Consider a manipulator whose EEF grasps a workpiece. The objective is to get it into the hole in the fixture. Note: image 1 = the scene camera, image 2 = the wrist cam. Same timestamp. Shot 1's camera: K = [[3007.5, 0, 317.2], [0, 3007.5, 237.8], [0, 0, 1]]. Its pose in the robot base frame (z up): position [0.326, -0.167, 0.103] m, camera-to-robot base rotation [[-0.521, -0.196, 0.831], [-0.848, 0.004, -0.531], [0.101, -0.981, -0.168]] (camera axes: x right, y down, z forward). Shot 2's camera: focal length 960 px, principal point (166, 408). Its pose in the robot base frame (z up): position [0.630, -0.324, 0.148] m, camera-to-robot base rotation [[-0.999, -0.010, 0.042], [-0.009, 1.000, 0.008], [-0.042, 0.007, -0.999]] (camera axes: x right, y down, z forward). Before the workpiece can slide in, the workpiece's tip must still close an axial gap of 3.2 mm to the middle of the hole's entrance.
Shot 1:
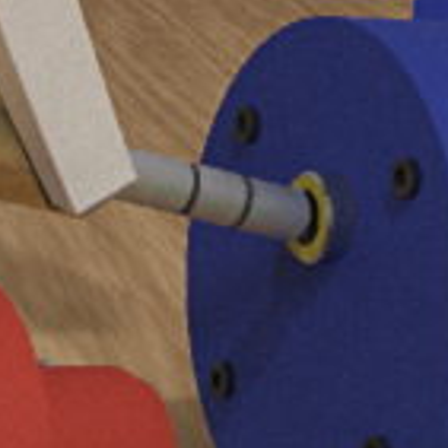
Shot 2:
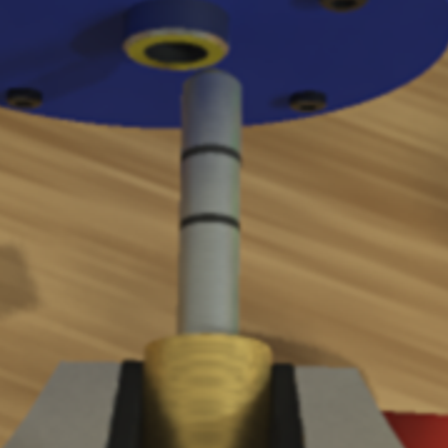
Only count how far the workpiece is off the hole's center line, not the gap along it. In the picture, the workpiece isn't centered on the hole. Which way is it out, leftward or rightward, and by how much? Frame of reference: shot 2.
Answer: Rightward, 4 mm
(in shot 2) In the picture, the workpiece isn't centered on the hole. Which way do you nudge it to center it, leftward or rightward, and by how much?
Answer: Leftward, 4 mm
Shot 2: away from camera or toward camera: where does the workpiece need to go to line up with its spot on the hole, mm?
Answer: away from camera, 1 mm
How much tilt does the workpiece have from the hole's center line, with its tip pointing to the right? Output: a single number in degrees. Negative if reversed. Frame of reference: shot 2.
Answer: 0
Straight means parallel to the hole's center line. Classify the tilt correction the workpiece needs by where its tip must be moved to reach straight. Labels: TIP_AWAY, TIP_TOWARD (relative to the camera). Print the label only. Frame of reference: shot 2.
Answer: TIP_TOWARD
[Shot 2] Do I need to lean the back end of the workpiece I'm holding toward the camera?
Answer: No.
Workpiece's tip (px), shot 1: (299, 217)
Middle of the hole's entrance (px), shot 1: (305, 217)
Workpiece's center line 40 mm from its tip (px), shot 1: (12, 146)
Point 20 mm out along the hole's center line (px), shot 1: (161, 217)
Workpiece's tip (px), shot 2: (212, 80)
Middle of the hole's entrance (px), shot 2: (175, 52)
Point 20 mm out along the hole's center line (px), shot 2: (171, 237)
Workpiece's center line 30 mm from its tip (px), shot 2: (207, 351)
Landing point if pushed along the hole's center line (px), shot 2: (212, 50)
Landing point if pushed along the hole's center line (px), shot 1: (322, 217)
